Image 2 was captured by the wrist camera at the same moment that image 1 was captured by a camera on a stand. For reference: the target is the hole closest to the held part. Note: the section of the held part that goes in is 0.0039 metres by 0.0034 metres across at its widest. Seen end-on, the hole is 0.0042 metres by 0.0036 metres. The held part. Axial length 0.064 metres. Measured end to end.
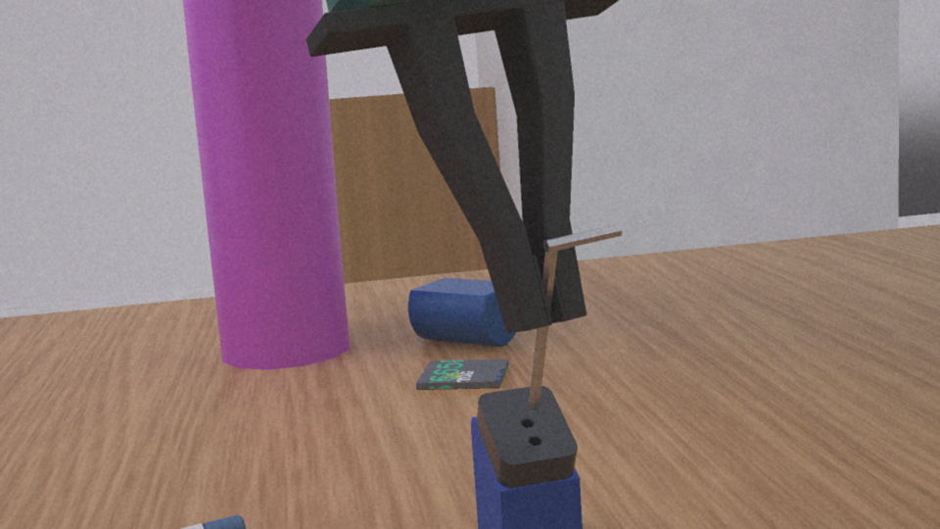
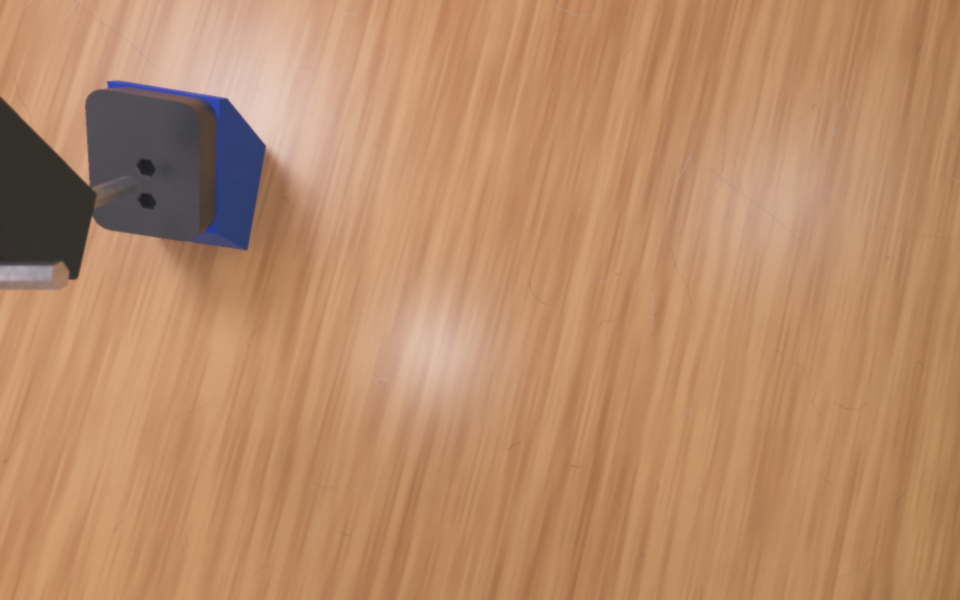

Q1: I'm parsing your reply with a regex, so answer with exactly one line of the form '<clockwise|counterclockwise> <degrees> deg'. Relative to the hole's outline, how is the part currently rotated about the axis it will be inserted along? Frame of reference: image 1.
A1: counterclockwise 9 deg

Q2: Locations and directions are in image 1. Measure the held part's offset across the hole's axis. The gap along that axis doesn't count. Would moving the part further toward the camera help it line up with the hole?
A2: No

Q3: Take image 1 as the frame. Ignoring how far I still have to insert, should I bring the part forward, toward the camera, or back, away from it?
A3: I should bring it back.

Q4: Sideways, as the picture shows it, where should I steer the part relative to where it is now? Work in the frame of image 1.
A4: Further left

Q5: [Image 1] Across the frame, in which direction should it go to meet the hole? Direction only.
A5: left
